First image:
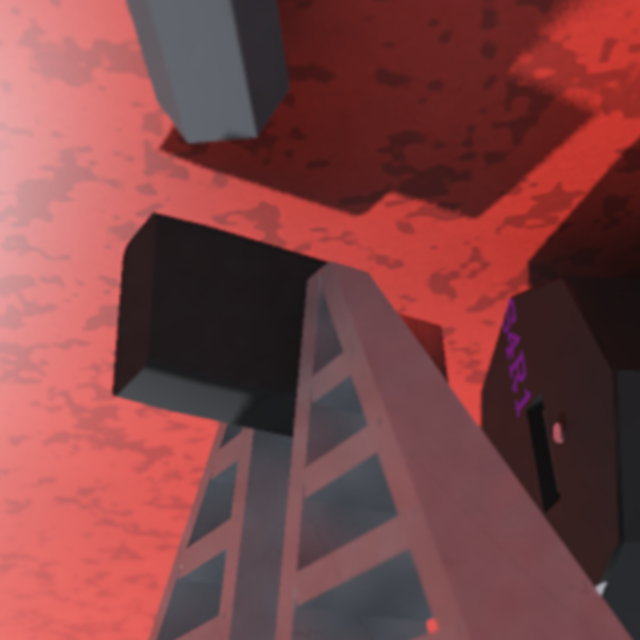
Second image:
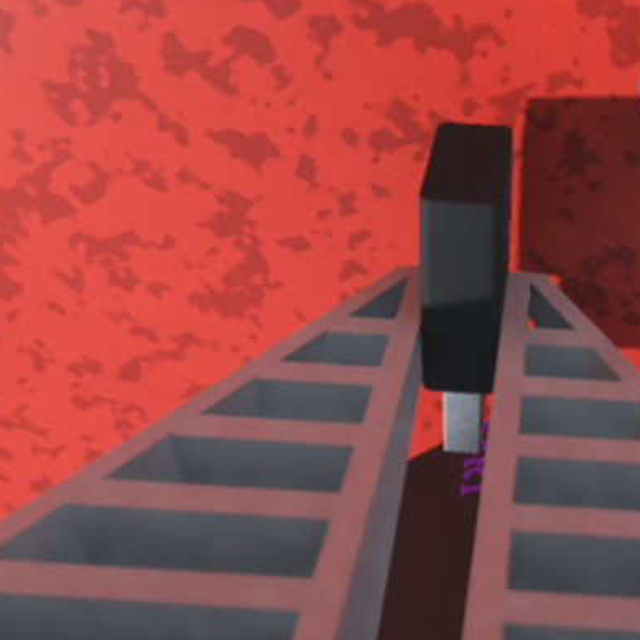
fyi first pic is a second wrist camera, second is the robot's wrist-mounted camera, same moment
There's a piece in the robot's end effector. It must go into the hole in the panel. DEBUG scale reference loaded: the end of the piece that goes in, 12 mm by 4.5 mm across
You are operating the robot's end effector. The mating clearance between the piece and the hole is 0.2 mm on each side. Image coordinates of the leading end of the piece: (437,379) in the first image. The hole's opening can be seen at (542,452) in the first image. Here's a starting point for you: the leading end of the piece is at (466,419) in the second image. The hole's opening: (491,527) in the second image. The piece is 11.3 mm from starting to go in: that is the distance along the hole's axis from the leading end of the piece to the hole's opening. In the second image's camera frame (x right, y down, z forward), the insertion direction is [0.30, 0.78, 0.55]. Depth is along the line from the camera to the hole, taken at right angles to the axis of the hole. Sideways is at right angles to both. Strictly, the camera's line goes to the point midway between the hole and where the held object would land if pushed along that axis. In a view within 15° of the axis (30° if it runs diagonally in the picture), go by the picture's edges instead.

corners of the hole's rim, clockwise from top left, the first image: (541,391), (561,498), (544,514), (526,410)
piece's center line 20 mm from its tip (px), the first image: (285,340)
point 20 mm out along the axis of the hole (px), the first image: (368,446)
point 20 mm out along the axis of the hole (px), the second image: (434,416)
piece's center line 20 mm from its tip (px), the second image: (467,292)
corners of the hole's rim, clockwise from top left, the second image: (478,494), (512,487), (507,564), (469,571)
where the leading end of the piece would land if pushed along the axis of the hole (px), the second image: (495,478)
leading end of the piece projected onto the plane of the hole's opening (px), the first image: (529,383)
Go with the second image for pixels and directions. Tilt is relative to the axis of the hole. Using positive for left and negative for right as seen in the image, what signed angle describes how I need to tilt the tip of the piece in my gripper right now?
-19°
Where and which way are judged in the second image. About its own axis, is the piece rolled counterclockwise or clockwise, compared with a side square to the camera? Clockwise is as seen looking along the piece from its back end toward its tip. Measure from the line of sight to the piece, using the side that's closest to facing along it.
clockwise
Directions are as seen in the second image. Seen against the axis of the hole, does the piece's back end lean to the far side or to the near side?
near side
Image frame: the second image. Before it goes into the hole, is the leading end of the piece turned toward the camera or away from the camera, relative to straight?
away
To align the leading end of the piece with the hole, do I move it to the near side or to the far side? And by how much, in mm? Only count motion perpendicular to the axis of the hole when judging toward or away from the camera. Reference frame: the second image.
7.7 mm to the near side
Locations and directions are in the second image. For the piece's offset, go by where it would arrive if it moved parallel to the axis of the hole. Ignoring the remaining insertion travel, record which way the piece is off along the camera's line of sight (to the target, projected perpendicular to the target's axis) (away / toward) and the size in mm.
Away, 7.7 mm
